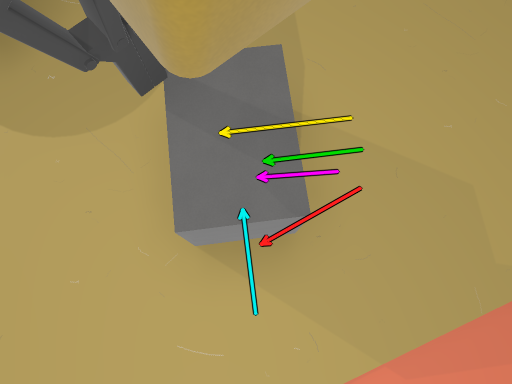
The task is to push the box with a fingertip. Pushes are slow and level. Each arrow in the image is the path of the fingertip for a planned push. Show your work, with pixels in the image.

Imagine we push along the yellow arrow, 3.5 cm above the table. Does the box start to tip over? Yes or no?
Center of mass: [234, 153]
Path: [350, 118] to [220, 133]
The push is 3.5 cm up, and the edge of the base is 3.4 cm past the center of mass.
Tipping takes table friction over about 1.0, and most tables have less.
Answer: No
